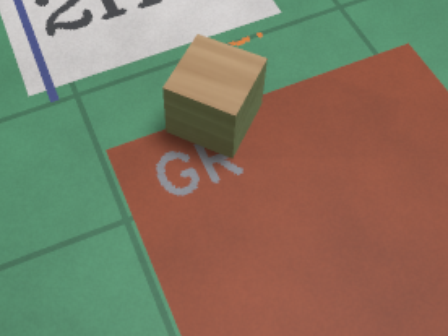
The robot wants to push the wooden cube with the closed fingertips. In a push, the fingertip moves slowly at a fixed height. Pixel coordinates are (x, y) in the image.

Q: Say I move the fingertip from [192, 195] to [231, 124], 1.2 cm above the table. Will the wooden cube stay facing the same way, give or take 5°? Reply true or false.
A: false
